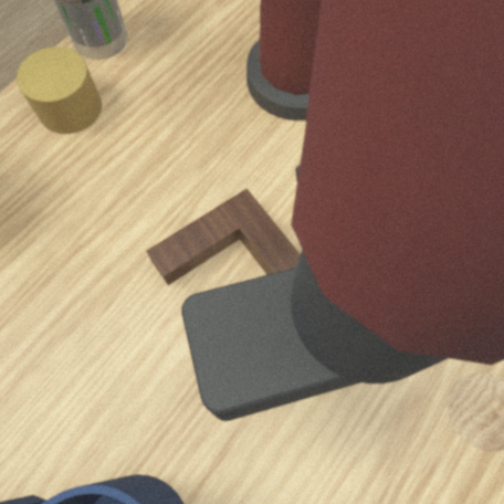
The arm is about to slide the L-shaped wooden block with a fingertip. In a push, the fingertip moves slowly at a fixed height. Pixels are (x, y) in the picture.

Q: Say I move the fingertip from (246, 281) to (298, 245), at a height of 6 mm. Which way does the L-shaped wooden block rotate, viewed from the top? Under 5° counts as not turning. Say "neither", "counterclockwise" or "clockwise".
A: counterclockwise
